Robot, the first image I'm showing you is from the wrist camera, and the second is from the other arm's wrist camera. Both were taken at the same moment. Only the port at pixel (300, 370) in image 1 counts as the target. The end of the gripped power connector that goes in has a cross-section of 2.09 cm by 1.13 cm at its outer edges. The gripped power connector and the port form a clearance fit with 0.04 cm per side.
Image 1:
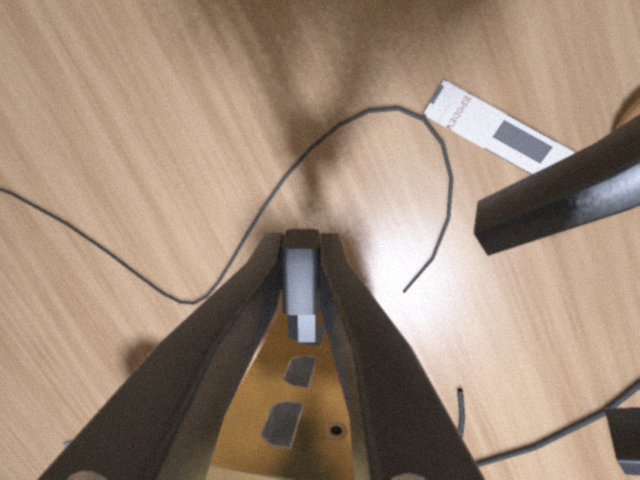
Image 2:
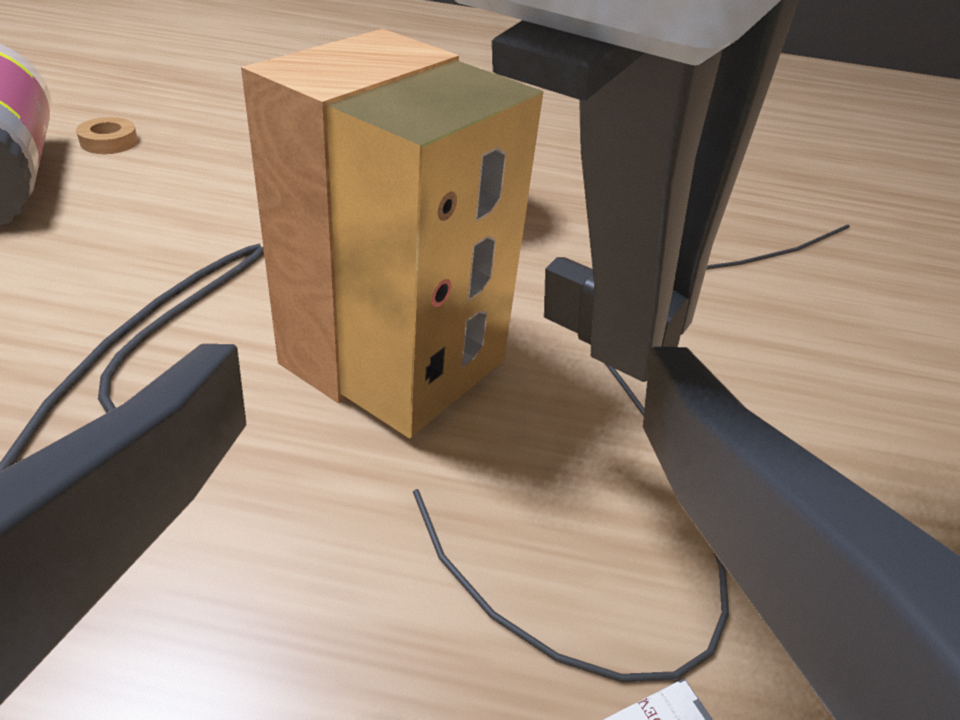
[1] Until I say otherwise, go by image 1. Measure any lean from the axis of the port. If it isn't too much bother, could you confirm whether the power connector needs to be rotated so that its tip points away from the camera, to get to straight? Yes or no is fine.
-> No

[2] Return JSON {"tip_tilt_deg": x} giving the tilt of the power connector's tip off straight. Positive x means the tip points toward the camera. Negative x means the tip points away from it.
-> {"tip_tilt_deg": -2}

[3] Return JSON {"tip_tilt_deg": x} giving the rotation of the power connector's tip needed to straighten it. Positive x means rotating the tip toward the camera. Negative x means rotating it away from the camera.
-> {"tip_tilt_deg": 2}

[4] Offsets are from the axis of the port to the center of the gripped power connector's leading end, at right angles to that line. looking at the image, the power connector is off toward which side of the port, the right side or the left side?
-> the right side

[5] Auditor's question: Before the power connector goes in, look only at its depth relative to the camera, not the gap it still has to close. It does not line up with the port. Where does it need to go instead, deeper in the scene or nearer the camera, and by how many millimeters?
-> Deeper in the scene, 9.6 mm

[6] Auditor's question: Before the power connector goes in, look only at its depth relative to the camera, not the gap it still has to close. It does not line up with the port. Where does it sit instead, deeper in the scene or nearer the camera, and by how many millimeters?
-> Nearer the camera, 9.6 mm

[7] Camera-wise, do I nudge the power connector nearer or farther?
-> farther

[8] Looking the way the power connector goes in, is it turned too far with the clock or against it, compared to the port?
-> Against it
